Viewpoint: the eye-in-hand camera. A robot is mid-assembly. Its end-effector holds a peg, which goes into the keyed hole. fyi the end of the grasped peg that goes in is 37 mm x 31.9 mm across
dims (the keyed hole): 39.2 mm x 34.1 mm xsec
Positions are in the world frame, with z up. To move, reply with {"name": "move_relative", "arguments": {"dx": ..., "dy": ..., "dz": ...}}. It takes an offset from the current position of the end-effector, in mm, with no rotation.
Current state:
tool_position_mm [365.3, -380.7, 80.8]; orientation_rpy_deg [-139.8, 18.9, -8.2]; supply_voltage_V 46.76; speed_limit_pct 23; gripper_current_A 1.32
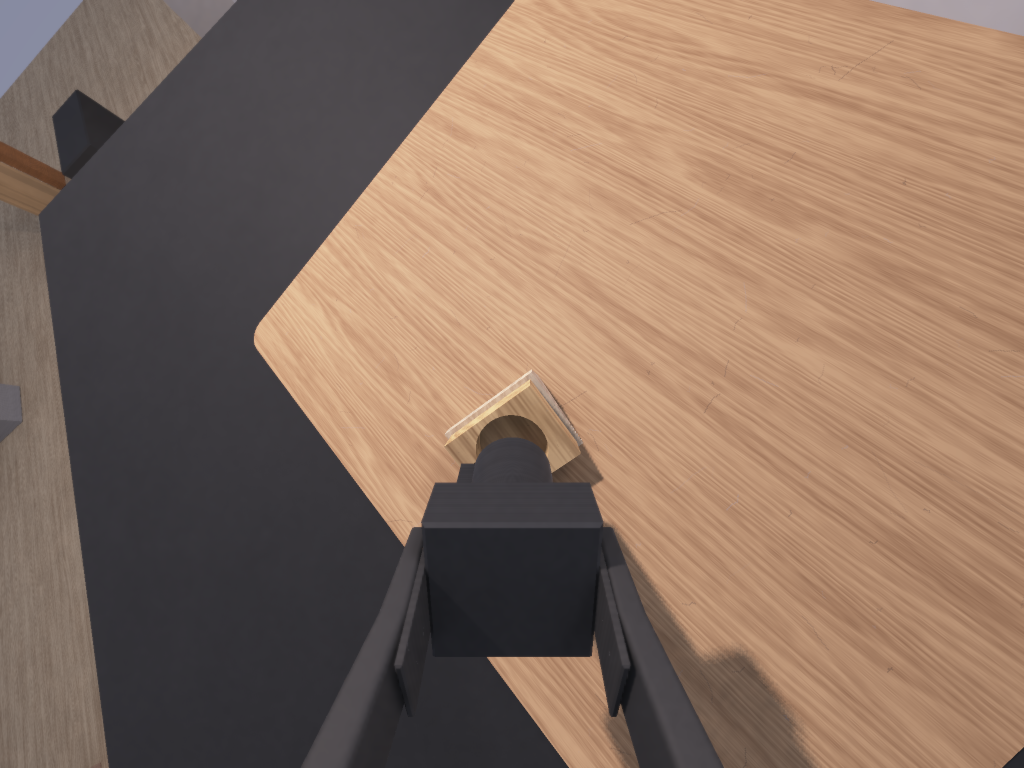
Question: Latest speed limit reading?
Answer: 23%
